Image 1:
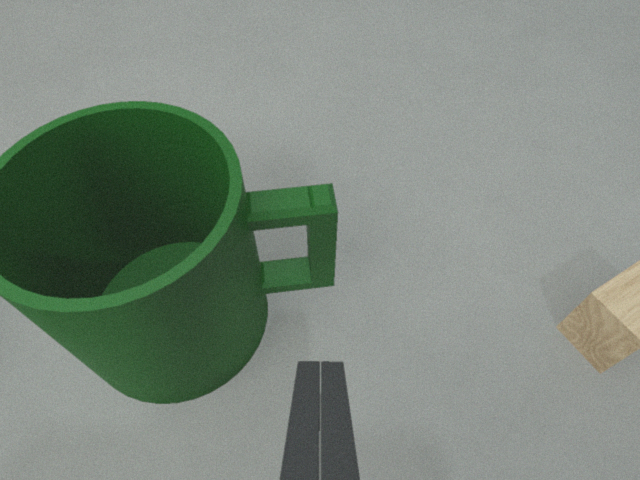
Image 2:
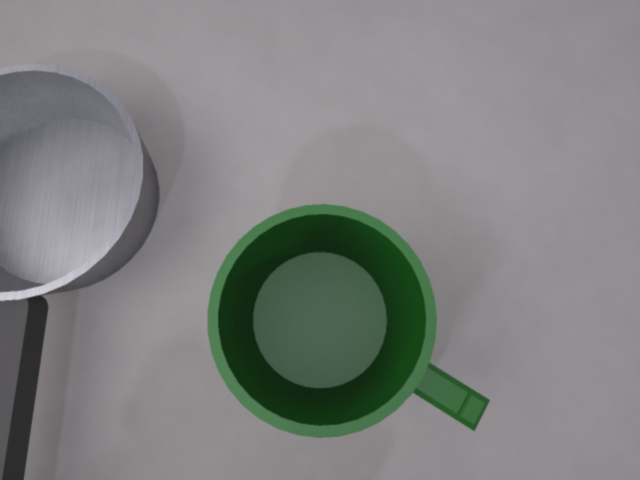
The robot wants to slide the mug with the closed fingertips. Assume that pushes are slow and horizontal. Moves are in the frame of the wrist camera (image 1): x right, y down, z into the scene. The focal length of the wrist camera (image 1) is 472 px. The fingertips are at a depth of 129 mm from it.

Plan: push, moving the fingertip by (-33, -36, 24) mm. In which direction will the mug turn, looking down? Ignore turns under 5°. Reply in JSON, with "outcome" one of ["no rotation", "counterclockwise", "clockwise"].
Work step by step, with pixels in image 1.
The push goes from (320, 382) to (218, 250).
In image 1, it goes mostly up.
The center of mass is at (173, 271). Projected to the push's height, it's at (156, 238).
The push's line passes right of the center of mass.
Pushing up, right of the center of mass, turns it counterclockwise.
Answer: {"outcome": "counterclockwise"}

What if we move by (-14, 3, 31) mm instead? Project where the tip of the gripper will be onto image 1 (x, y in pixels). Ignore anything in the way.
(279, 364)

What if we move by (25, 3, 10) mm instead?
(403, 381)

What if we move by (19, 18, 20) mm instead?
(379, 419)

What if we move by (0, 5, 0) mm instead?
(320, 401)

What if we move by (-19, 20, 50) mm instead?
(268, 395)

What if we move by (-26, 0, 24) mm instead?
(240, 361)

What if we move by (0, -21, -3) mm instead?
(320, 306)
